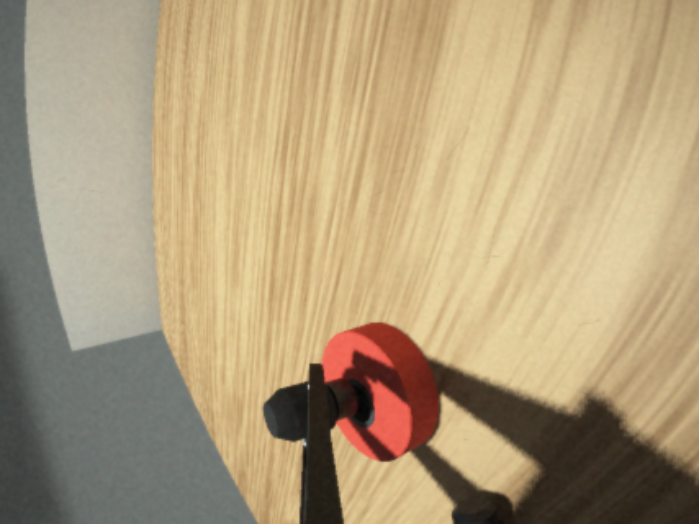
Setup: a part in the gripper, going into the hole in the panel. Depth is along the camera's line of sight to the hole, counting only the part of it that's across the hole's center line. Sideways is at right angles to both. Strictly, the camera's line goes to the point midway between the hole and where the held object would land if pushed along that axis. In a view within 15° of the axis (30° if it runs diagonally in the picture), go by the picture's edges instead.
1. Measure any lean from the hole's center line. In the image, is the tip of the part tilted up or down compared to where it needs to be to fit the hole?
down
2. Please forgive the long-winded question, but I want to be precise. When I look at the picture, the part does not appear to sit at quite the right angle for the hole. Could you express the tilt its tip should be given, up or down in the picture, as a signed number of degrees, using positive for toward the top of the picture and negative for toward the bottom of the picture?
+4°
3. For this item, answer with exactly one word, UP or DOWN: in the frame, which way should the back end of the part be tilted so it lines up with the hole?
DOWN
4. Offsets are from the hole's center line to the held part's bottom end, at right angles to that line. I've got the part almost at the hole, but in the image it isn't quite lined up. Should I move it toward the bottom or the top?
bottom
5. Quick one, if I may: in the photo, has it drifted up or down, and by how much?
Up, 5 mm
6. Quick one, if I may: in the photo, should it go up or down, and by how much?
Down, 5 mm
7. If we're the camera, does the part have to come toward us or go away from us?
away from us
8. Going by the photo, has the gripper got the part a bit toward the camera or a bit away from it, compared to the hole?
A bit toward the camera, 3 mm.
